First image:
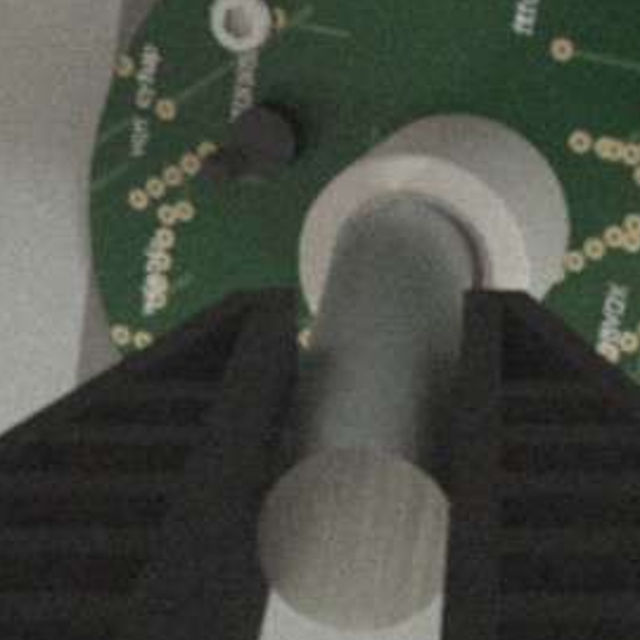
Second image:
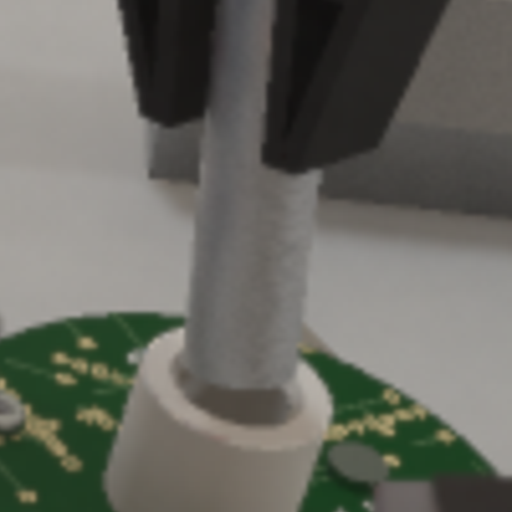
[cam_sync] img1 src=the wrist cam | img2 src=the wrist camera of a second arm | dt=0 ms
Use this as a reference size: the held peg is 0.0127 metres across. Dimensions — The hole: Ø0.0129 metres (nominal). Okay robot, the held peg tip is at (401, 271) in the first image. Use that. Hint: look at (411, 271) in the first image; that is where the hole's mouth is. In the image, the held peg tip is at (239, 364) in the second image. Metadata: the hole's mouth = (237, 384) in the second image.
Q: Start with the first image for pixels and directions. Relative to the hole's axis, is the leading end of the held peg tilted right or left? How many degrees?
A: left, 14°
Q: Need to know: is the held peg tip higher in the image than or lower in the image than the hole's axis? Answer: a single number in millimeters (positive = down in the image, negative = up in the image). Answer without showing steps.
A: -1
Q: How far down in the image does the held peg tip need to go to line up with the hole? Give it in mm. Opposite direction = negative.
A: 1
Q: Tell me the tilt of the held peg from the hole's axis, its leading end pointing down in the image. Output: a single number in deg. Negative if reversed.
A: -1
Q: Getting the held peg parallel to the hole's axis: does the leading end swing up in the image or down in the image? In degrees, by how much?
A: down, 1°
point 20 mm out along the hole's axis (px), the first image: (339, 343)
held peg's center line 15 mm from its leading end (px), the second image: (252, 238)
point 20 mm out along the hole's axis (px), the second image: (287, 236)
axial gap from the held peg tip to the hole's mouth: 3 mm
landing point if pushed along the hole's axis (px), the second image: (232, 386)
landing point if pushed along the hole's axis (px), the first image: (411, 261)
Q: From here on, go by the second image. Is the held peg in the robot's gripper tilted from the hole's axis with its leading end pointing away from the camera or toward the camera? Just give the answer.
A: toward
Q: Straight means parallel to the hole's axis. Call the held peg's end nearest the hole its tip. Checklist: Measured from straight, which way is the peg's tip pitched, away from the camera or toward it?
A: The tip is pitched 8° toward the camera.
